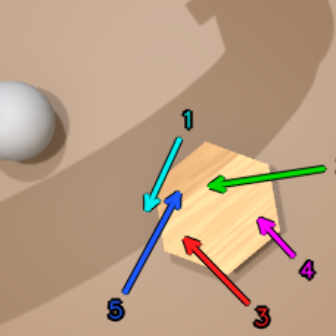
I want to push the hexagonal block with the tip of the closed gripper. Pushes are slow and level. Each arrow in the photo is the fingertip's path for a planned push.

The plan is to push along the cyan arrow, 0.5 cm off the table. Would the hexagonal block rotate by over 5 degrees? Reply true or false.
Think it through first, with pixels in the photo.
The push goes from (179, 139) to (147, 208).
In the photo, it goes mostly down.
The center of mass is at (217, 207).
The push's line passes left of the center of mass.
Pushing down, left of the center of mass, turns it counterclockwise.
Answer: true
